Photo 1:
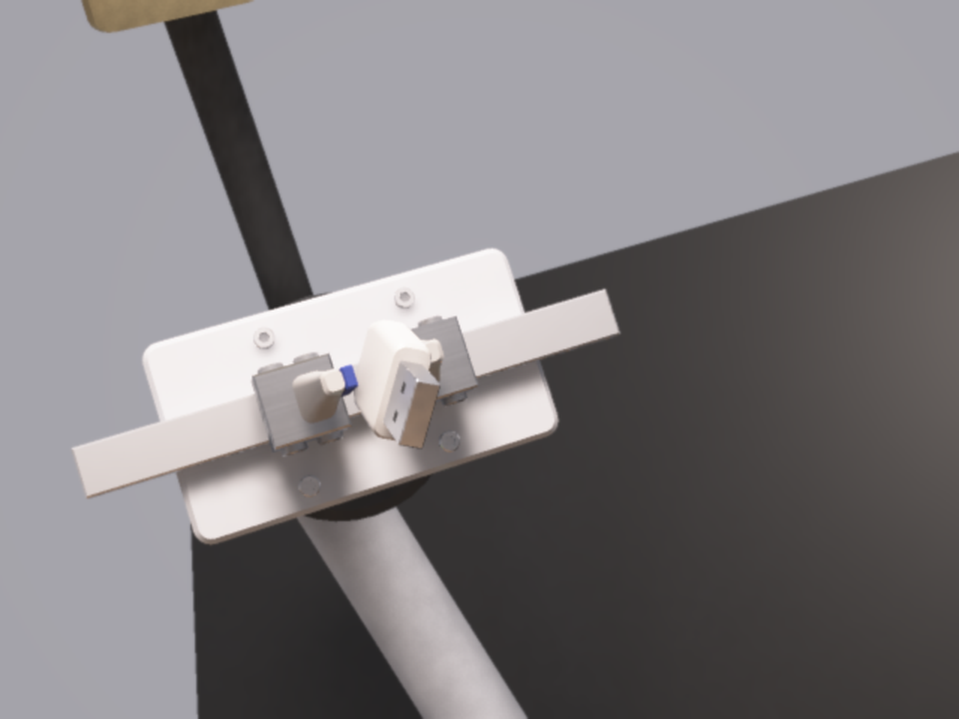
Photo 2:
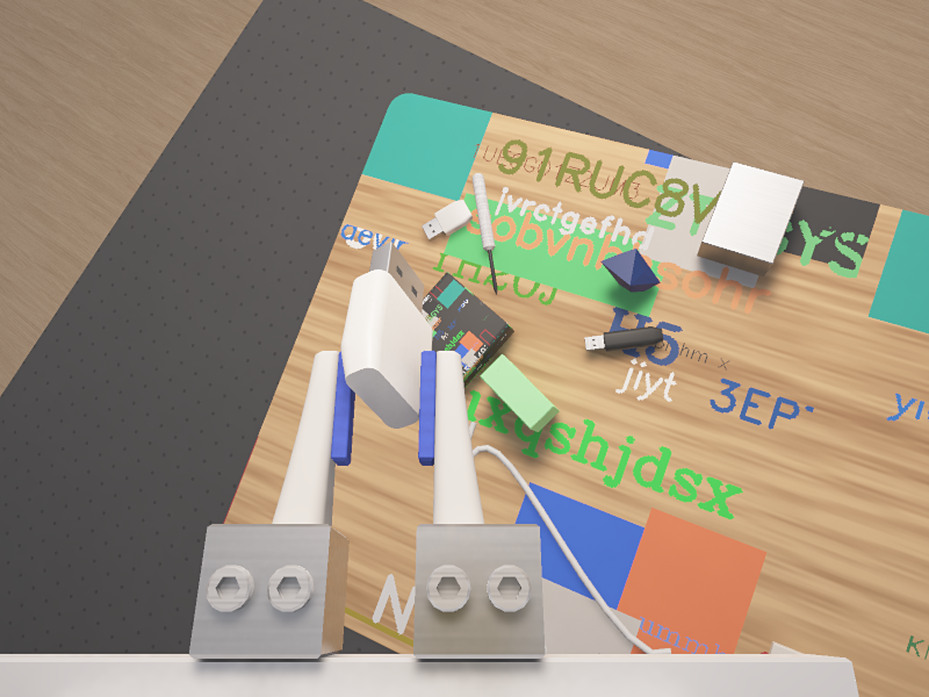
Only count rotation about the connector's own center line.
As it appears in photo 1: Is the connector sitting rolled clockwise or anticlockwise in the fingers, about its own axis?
clockwise
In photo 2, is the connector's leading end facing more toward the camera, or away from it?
away
